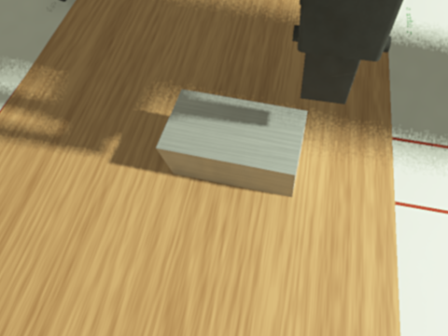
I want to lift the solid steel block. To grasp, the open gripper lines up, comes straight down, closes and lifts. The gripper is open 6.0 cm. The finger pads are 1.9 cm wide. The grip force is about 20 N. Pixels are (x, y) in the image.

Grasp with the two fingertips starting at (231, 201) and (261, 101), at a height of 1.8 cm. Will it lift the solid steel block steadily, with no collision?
Yes
